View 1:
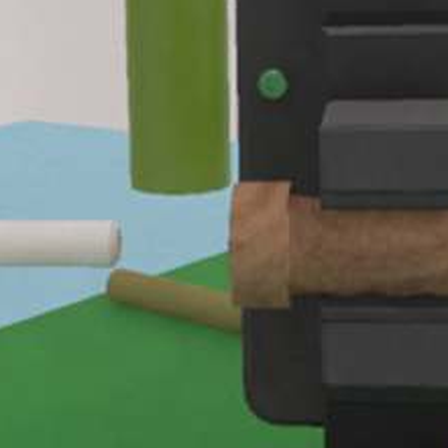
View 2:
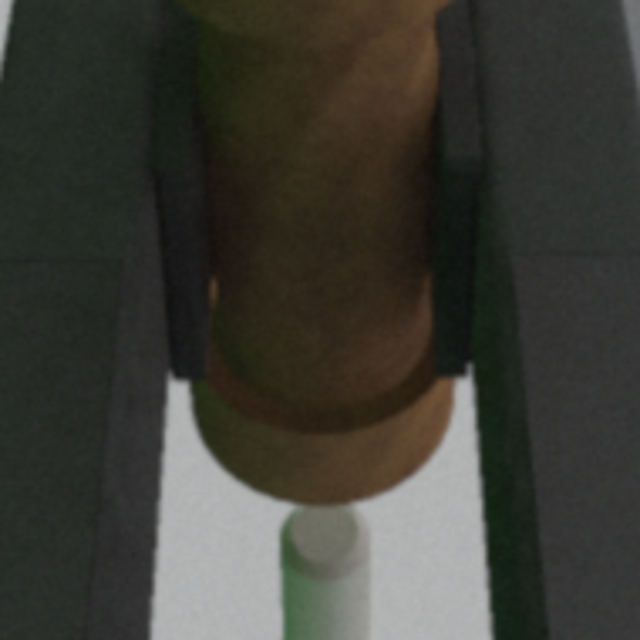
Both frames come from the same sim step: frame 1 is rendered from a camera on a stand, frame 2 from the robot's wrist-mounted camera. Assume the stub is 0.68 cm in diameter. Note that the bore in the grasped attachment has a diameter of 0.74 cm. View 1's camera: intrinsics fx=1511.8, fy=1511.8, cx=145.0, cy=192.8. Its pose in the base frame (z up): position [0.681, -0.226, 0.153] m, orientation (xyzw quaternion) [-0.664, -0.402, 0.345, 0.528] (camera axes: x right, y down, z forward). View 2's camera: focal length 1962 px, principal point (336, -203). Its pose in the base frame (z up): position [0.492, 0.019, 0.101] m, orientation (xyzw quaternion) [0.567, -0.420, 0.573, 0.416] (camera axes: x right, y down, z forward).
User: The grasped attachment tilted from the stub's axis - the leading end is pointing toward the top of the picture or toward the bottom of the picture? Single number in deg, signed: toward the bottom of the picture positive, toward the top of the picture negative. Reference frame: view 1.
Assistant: 0.0
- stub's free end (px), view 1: (119, 244)
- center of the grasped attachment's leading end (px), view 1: (234, 244)
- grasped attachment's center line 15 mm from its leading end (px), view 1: (338, 245)
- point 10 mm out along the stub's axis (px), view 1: (186, 244)
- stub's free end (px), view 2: (325, 531)
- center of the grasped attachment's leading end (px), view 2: (322, 391)
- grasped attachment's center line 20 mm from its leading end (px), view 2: (319, 196)
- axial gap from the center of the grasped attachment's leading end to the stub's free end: 17.1 mm
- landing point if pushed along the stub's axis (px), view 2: (325, 531)
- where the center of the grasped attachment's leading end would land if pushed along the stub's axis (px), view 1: (119, 244)
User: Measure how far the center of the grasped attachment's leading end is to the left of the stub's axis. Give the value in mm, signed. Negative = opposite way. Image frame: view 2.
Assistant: 0.0
